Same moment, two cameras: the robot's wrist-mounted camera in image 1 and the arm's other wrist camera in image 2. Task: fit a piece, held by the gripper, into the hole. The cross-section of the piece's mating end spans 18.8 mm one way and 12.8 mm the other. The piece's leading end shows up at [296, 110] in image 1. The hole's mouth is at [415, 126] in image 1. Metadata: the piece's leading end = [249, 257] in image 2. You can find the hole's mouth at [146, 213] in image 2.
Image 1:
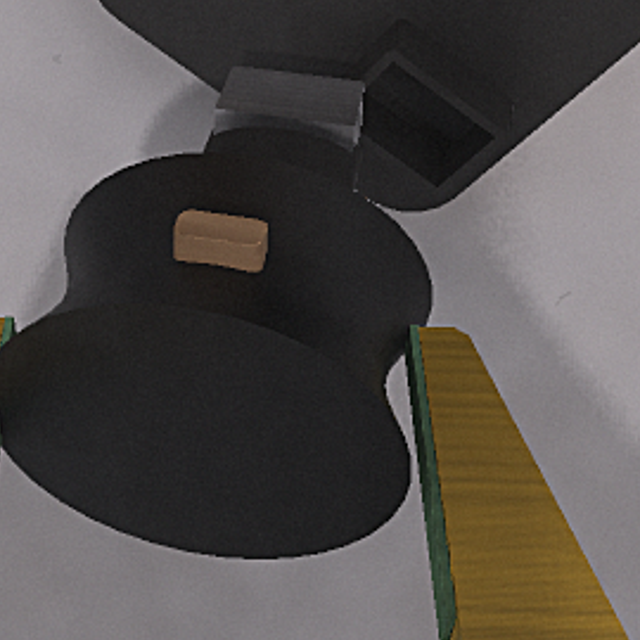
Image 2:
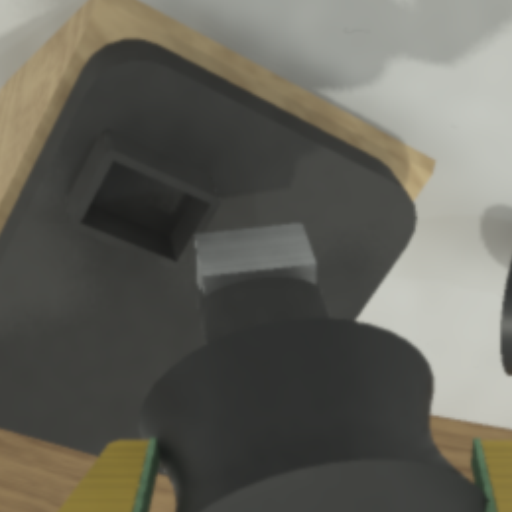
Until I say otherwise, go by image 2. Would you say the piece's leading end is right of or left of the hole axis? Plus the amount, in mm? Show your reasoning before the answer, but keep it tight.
Tip at [249, 257], hole at [146, 213]
Gap along the axis ≈ 9.3 mm
Pushed straight in, it lands at [239, 232]
Its miss has a component of 82.3 px right
Scale that way ≈ 5.54 px/mm
Offset = 82.3 / 5.54 = 14.9 mm
So: 14.9 mm right
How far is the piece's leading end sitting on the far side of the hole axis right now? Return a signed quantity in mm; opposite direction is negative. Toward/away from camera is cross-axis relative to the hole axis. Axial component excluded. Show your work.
Image 2: tip at [249, 257], hole at [146, 213]
Image 1: tip at [296, 110], hole at [415, 126]
Let g be the gap along the axis, d the offset away from image 2's camera, and s the offset to the right in image 2
s ≈ 14.9 mm
In image 2 it looks 11.5 mm out along the axis: 0.47 g + 0.88 d - 0.08 s = 11.5
In image 1 it looks 1.6 mm out along the axis: 0.58 g - 0.78 d + 0.24 s = 1.6
Solving: g = 9.3 mm, d = 9.5 mm
So: 9.5
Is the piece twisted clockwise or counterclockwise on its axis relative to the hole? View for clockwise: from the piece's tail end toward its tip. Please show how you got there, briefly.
Across its tip, its midline runs from [198, 262] to [298, 251]
Matched to the hole, that would run from [205, 238] to [290, 274]
So it's rolled about 33° counterclockwise
So: counterclockwise
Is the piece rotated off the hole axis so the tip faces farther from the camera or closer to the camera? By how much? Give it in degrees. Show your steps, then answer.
Tip at [249, 257]
50 mm back along its center line: [303, 460]
If it were straight, that would be at [320, 436]
The difference has a component of 18.7 px farther from the camera
At about 5.25 px/mm, that's 18.7 / 5.25 = 3.6 mm
Its tail end leans asin(3.6 / 50) = 4° that way, so its tip points closer to the camera
So: 4° closer
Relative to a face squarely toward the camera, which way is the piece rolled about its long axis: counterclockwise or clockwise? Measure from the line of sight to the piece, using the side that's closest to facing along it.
clockwise
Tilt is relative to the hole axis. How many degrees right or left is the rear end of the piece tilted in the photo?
4° left.
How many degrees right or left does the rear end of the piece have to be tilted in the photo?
4° right.
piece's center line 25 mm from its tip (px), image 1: [264, 207]
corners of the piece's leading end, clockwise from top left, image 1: [236, 66], [362, 81], [354, 154], [234, 138]
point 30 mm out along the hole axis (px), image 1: [383, 256]
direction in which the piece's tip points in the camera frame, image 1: [0.24, -0.56, 0.80]
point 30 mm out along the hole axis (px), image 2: [169, 303]
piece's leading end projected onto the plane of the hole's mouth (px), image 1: [309, 75]
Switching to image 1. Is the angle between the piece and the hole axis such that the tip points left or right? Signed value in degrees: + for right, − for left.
-2
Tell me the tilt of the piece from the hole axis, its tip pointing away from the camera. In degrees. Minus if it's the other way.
5
